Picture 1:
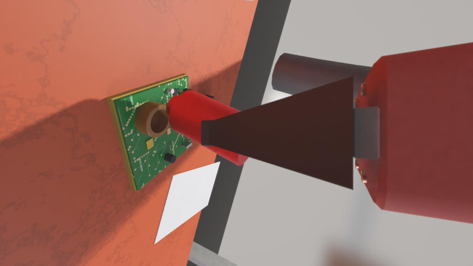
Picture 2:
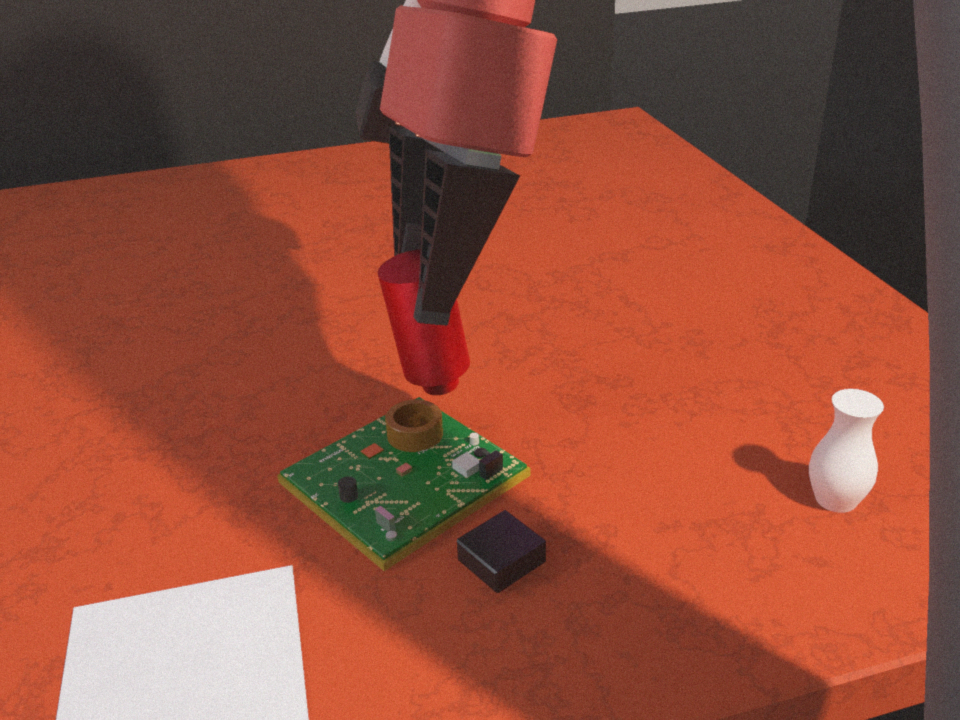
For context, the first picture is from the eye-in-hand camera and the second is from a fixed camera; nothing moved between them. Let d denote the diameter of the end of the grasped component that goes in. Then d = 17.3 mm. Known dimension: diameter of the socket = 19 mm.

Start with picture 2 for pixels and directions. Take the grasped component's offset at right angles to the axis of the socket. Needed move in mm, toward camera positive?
6 mm
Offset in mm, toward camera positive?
-6 mm
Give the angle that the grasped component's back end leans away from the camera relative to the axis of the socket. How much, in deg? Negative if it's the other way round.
+1
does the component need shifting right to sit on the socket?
no
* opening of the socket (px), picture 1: (160, 121)
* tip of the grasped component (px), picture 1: (174, 106)
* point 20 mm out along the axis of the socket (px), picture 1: (181, 128)
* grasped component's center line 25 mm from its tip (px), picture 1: (202, 119)
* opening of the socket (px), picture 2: (413, 415)
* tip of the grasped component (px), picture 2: (441, 385)
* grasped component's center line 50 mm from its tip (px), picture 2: (419, 291)
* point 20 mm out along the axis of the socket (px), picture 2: (410, 379)
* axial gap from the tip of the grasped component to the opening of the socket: 12 mm
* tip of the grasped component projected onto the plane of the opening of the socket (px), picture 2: (442, 405)
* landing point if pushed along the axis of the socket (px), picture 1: (161, 102)
